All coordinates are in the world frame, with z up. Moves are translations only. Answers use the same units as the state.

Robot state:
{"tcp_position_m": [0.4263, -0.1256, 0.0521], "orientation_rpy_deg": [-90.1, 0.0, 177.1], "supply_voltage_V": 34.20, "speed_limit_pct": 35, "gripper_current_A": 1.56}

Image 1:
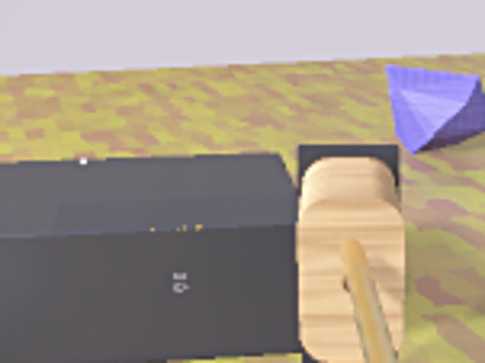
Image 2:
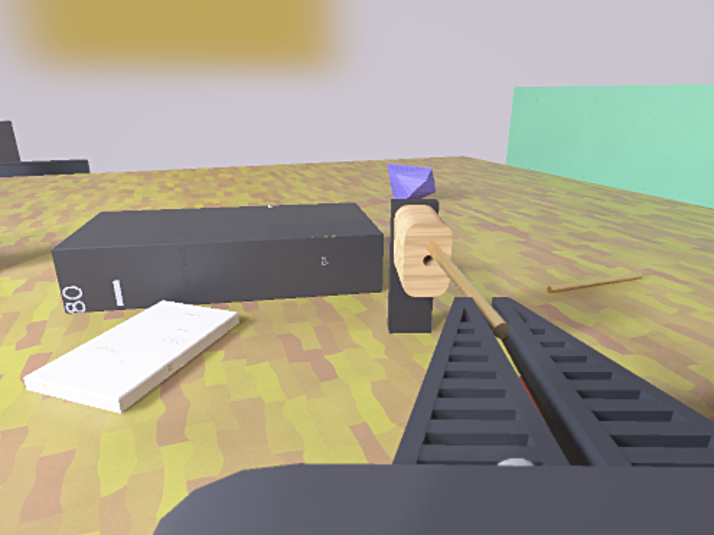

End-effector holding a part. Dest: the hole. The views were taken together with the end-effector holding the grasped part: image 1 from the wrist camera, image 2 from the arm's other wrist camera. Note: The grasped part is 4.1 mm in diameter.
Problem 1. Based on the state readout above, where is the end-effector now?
[0.4263, -0.1256, 0.0521]
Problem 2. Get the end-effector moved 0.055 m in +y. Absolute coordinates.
[0.4263, -0.0706, 0.0521]
